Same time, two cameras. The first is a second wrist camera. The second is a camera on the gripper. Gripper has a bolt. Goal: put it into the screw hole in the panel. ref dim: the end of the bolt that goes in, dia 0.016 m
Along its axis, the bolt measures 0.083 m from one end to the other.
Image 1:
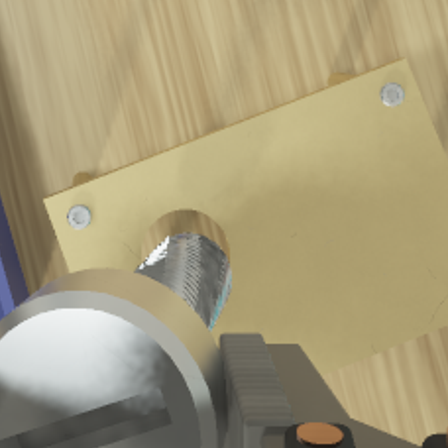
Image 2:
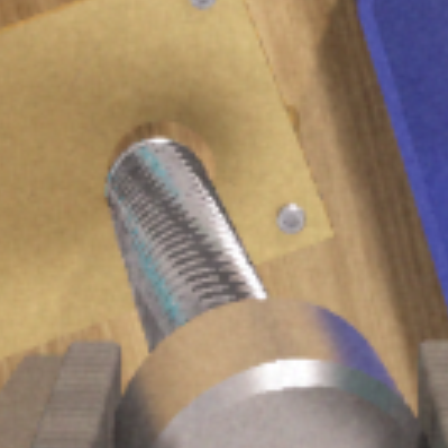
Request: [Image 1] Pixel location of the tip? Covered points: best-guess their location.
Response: (190, 274)

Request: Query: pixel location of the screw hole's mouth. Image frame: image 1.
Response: (185, 254)

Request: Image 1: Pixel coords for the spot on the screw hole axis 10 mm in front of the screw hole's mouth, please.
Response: (189, 265)

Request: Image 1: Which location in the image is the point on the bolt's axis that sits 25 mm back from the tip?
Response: (168, 307)

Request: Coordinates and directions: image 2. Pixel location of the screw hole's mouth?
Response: (162, 173)

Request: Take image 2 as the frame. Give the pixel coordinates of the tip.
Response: (155, 185)

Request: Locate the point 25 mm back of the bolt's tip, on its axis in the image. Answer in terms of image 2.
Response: (183, 255)

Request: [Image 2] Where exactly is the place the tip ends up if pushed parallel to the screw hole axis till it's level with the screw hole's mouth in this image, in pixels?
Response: (160, 162)

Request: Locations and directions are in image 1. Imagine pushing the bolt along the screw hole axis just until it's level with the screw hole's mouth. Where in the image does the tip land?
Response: (186, 263)

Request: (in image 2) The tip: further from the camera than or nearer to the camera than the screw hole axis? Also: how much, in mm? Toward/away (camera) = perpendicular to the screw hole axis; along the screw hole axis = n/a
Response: 2 mm nearer

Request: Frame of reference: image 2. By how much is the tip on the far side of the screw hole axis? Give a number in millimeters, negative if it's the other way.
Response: -2

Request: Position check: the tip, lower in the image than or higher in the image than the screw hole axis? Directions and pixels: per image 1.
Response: lower

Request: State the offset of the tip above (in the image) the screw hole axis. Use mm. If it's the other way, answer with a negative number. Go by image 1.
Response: -2
